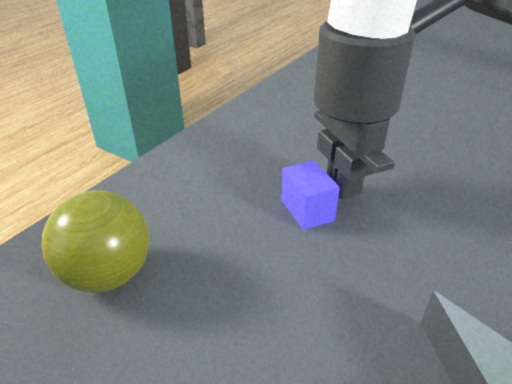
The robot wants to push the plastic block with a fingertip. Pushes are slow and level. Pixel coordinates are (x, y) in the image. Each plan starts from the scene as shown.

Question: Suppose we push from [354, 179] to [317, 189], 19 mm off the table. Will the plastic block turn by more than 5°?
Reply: No.

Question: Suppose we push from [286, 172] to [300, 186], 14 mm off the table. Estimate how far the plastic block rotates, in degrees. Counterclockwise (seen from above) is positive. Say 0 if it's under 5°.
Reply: 0

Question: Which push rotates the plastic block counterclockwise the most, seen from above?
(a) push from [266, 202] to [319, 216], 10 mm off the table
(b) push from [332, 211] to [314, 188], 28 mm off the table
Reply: (a)
